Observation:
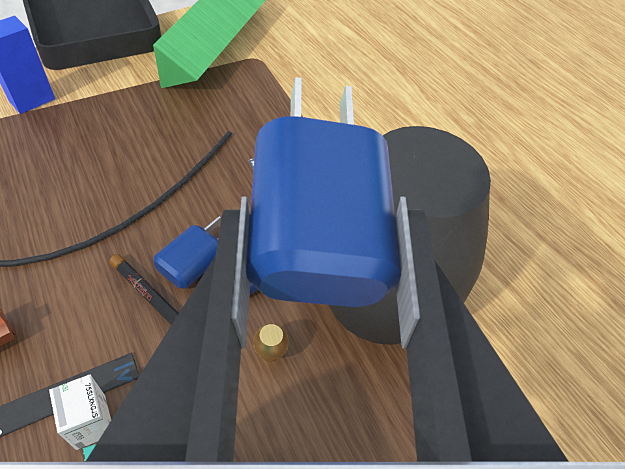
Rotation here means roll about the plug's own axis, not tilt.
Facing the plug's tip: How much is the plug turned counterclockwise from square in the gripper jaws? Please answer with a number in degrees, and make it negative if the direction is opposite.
12
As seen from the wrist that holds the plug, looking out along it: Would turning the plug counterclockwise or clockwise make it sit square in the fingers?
Counterclockwise
